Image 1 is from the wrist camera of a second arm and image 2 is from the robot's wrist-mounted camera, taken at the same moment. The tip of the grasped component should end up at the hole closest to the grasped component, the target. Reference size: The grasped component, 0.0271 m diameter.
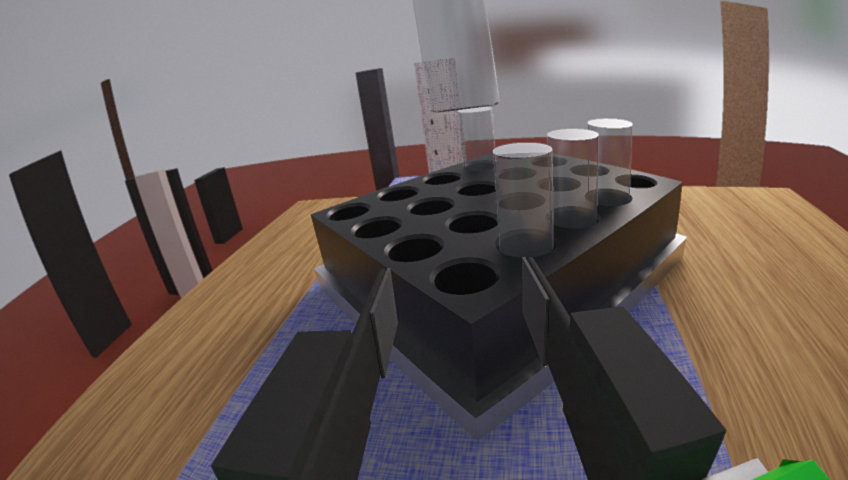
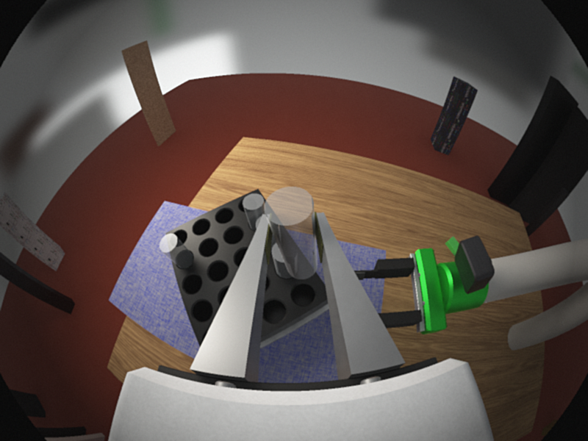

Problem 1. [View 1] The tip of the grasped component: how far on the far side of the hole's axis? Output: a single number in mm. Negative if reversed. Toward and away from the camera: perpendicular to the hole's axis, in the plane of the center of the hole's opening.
4.2

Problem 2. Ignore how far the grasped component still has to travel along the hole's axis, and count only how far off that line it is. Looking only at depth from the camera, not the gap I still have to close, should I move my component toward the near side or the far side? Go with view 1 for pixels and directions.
Toward the near side.

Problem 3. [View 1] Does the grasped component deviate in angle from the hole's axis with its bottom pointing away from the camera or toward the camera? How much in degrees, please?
Toward, 5.9°

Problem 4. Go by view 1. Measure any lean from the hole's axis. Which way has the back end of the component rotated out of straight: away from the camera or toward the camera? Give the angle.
Away from the camera, 5.9°

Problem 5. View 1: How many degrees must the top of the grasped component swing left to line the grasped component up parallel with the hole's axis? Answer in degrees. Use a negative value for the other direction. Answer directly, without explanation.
-1.2
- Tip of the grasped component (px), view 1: [464, 108]
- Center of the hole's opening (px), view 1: [464, 274]
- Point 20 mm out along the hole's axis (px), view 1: [460, 233]
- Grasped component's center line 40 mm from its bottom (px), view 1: [449, 8]
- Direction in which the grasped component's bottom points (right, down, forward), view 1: [0.15, 0.93, 0.33]
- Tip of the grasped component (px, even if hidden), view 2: [302, 265]
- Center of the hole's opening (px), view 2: [303, 294]
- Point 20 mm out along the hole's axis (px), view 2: [304, 289]
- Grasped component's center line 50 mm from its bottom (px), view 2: [295, 237]
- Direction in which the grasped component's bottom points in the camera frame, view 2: [0.12, 0.57, 0.81]
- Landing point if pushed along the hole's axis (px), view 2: [300, 288]
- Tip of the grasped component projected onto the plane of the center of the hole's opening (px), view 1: [480, 268]
